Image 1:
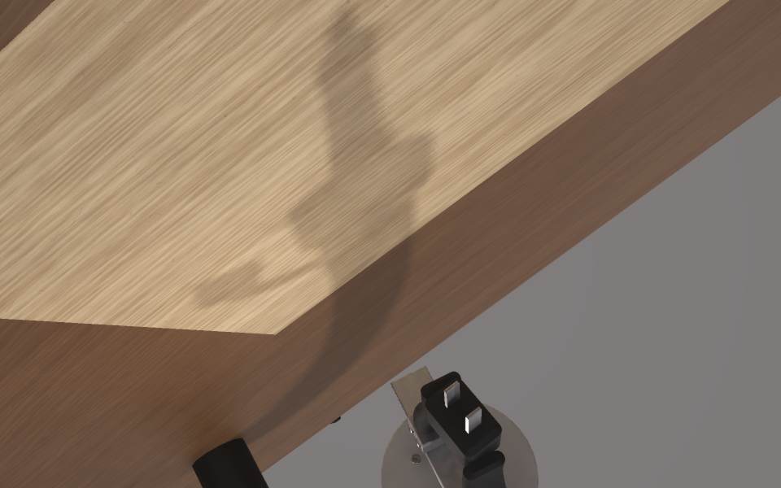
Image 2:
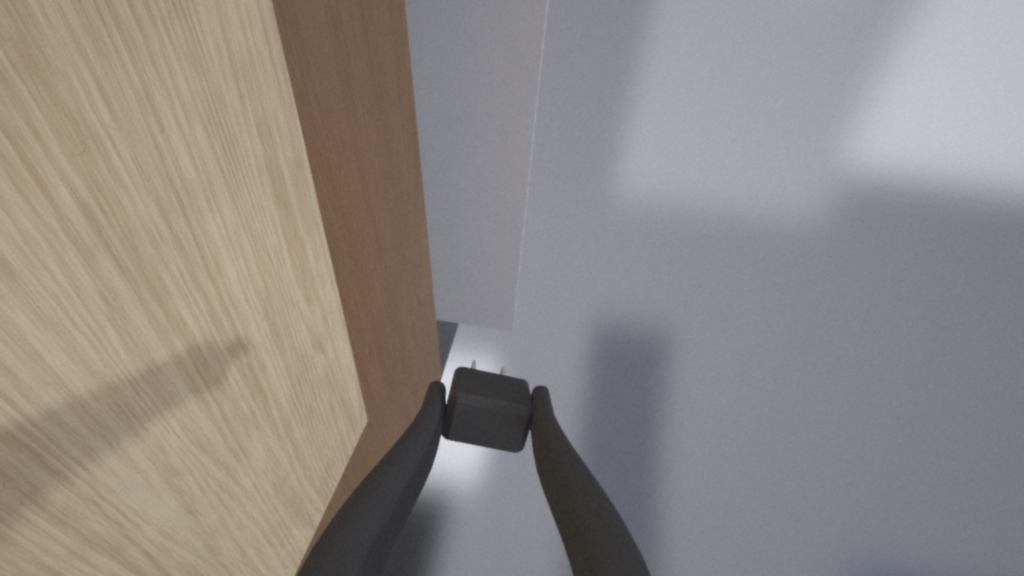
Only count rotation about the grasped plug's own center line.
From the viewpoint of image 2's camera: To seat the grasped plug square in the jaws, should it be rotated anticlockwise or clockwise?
Anticlockwise
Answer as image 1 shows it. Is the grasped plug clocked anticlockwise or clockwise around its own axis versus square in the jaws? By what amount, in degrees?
Anticlockwise, 11°
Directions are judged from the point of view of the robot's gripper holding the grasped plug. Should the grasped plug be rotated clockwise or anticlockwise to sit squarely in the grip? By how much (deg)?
Anticlockwise, 11°
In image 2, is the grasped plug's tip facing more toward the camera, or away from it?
Away
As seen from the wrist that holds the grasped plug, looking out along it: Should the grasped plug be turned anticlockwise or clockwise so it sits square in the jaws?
Anticlockwise
